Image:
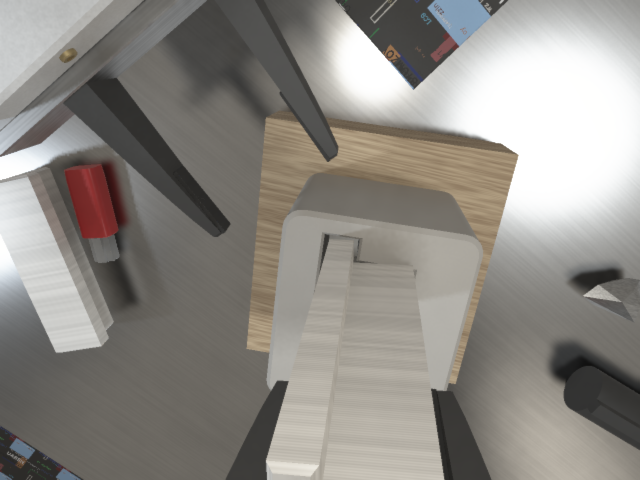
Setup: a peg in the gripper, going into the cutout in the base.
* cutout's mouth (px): [363, 284]
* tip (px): [370, 277]
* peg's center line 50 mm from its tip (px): [365, 361]
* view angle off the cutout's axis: 26 deg
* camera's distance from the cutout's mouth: 17.2 cm
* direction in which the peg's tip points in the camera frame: [0.11, -0.36, 0.93]
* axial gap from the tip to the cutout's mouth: 0.4 mm
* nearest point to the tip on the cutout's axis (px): [363, 285]
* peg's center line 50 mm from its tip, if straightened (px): [368, 359]
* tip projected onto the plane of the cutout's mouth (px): [370, 277]
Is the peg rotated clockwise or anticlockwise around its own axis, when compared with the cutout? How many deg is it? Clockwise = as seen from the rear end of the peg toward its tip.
anticlockwise, 7 deg
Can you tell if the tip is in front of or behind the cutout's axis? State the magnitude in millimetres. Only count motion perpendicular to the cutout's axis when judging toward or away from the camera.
in front, 3.0 mm
